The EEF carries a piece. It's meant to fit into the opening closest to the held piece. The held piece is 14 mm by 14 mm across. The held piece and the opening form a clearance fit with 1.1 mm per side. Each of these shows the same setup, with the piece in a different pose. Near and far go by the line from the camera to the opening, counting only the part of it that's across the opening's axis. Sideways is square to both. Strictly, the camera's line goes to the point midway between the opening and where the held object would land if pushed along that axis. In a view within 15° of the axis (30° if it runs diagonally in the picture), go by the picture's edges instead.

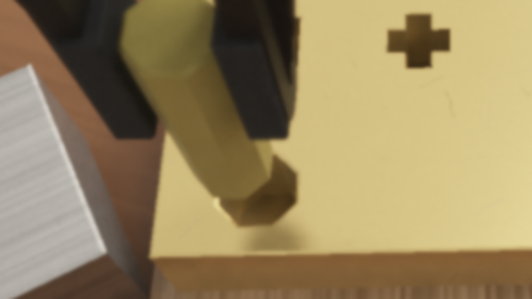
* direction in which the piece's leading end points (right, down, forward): [-0.04, 0.42, 0.90]

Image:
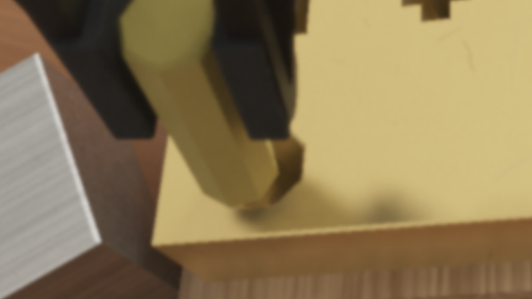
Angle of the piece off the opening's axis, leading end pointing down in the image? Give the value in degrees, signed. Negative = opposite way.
+9.1
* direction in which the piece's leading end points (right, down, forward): [-0.01, 0.47, 0.88]
